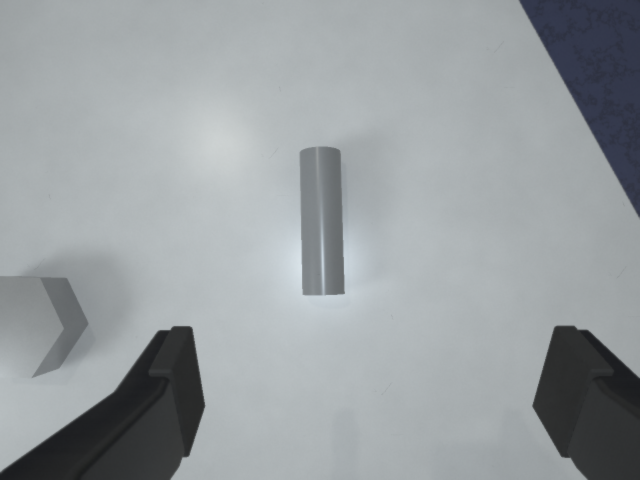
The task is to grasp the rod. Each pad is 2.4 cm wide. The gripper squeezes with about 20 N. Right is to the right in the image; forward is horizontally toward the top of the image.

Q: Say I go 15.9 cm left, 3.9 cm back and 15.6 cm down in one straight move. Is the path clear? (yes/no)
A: no
